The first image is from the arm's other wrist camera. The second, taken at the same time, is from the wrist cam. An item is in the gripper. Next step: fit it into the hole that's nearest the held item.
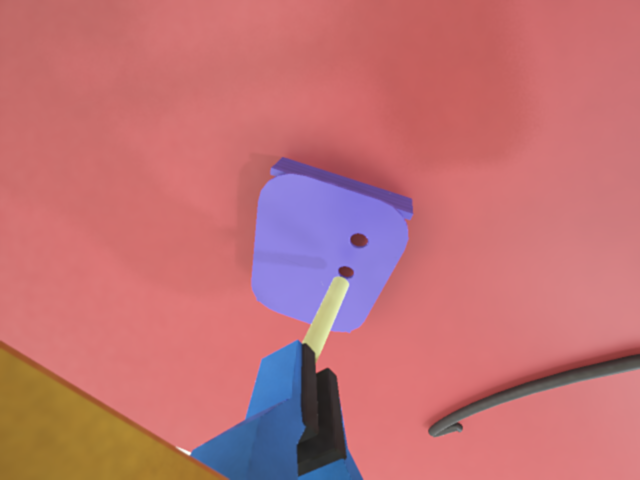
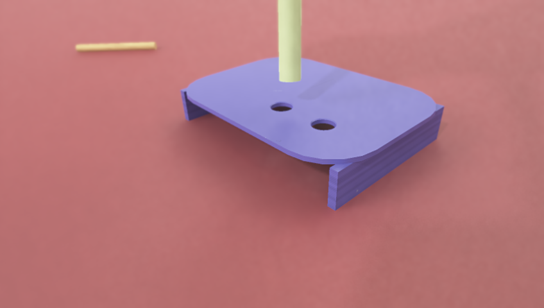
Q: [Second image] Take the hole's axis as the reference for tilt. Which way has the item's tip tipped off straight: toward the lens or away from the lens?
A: Toward the lens, by 10°.

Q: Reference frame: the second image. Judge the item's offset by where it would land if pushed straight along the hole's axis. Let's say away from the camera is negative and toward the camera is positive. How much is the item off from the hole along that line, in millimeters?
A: +1.3 mm

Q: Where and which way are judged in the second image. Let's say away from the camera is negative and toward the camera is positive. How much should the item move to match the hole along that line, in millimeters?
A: -1.3 mm

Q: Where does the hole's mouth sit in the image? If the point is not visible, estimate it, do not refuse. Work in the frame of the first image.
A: [345, 272]

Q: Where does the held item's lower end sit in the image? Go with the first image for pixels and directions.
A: [340, 282]

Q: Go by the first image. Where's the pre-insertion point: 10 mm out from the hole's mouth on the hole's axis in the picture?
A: [342, 287]

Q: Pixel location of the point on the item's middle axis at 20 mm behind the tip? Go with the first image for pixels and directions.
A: [324, 318]

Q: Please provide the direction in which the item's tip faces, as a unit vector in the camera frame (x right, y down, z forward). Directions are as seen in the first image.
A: [0.37, -0.63, 0.68]

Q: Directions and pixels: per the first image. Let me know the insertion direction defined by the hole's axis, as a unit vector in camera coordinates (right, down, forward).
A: [0.23, -0.59, 0.78]

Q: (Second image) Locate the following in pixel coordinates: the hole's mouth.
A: [281, 106]

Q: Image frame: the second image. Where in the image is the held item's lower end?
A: [290, 80]

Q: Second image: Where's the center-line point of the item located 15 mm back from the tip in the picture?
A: [289, 35]

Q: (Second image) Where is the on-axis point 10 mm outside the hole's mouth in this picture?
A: [281, 80]

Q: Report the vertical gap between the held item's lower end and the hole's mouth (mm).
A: 10.6 mm

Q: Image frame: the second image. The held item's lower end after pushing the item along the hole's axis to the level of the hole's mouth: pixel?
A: [290, 107]

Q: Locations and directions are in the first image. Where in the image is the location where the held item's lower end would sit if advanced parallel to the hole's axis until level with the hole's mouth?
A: [344, 267]

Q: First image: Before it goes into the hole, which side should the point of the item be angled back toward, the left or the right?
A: It should be angled back toward the left.

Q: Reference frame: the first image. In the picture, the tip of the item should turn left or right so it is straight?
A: left
